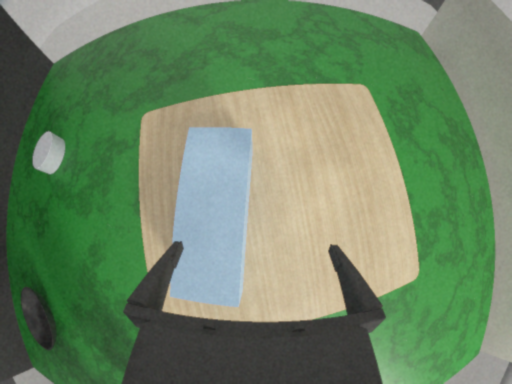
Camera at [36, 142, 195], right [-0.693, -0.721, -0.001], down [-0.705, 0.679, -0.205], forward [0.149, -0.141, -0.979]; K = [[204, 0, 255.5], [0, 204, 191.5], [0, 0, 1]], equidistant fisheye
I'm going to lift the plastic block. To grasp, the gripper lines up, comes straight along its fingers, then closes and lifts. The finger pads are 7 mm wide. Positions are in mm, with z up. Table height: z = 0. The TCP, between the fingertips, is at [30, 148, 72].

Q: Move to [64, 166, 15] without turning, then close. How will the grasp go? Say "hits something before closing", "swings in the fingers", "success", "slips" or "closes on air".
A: success

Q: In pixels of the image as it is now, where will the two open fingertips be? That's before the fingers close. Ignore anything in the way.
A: [169, 227] and [266, 232]

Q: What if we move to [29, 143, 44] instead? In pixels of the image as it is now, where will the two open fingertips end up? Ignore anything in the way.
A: [201, 239] and [322, 241]

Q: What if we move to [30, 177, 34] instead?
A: [175, 265] and [287, 270]

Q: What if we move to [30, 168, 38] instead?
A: [181, 258] and [296, 263]

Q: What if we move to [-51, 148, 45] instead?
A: [270, 319] and [376, 307]

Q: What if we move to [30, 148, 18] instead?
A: [204, 241] and [307, 244]

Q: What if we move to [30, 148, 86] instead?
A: [174, 245] and [337, 249]
